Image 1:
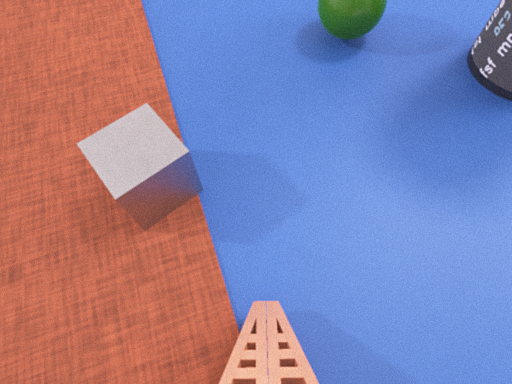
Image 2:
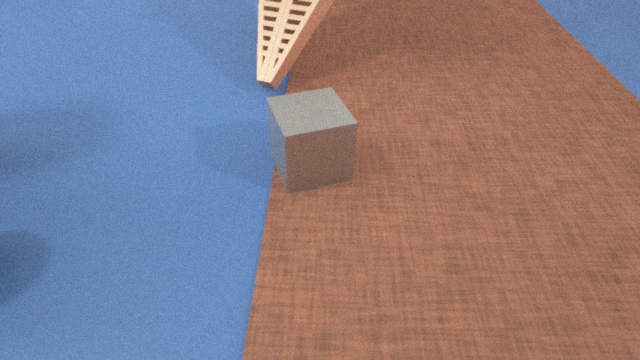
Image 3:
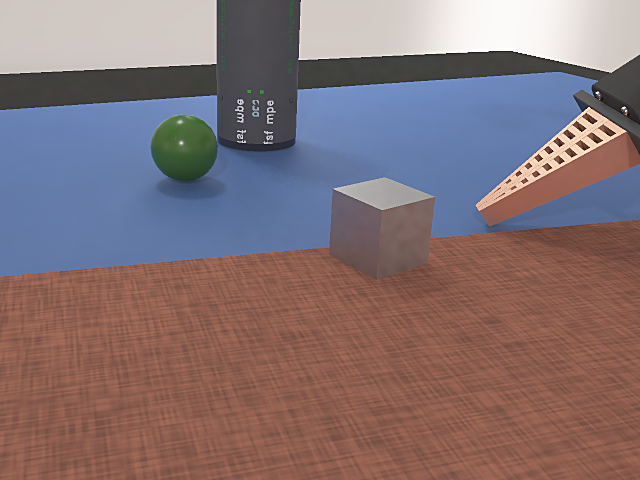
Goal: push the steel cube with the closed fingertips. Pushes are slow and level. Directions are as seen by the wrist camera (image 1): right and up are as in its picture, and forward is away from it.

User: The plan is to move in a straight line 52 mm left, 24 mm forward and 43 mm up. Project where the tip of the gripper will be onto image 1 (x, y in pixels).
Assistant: [145, 193]

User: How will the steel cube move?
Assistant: It slides, and turns clockwise by about 30° (seen from above).

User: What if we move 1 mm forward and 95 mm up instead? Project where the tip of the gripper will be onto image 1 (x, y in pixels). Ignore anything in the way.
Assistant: [266, 56]

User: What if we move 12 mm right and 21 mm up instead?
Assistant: [298, 255]
